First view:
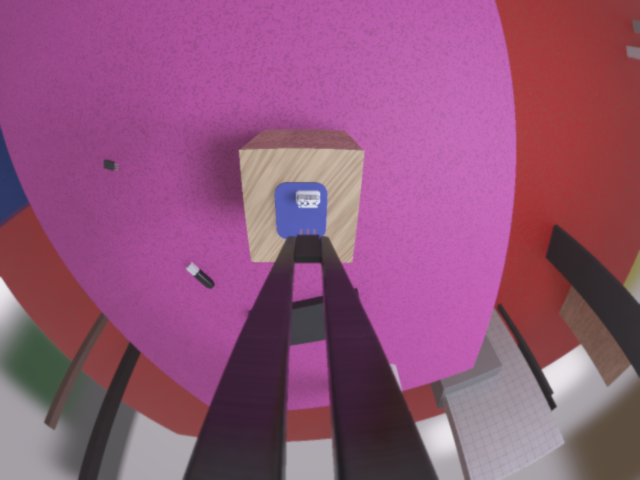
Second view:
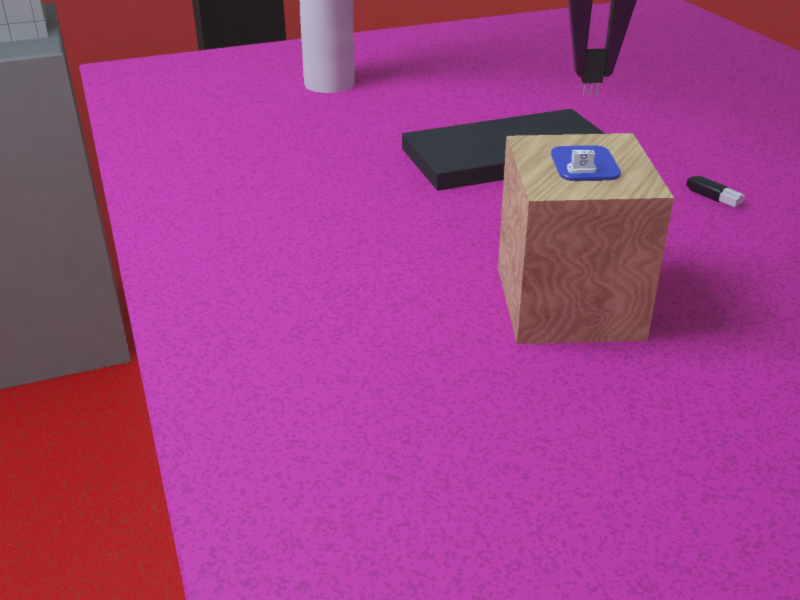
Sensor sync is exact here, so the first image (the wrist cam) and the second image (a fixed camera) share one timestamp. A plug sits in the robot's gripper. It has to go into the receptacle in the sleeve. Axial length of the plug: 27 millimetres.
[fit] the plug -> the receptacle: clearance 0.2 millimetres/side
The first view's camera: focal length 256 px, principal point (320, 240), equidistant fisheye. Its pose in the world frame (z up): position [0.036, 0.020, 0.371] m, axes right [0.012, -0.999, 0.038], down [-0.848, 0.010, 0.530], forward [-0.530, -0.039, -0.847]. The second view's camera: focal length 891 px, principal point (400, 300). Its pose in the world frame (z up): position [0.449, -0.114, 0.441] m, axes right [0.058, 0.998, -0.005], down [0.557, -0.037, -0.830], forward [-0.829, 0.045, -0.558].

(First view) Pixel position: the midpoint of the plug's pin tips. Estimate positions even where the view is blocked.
(307, 229)
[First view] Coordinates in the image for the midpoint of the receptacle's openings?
(308, 203)
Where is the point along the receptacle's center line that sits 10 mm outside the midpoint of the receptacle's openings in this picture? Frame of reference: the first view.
(308, 210)
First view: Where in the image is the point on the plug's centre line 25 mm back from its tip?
(307, 257)
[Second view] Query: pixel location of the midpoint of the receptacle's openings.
(583, 151)
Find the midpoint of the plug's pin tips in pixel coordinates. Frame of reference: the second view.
(590, 96)
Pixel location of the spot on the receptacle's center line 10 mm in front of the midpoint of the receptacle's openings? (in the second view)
(585, 136)
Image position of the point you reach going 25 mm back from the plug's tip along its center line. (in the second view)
(595, 53)
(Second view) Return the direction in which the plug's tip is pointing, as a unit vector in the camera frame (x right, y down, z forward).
[0.01, 0.83, 0.56]
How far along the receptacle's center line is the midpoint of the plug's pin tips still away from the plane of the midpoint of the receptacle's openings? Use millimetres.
34.3 mm
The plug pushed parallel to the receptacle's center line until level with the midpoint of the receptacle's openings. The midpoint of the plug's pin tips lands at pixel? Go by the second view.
(583, 151)
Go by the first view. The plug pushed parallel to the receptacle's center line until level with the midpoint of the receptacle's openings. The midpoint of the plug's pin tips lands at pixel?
(308, 203)
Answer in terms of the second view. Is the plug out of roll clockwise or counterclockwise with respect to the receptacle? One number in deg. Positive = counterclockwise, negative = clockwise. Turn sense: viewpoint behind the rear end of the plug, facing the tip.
0
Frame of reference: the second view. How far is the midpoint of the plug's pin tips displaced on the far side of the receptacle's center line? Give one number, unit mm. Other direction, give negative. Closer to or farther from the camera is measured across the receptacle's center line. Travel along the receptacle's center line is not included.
0.0
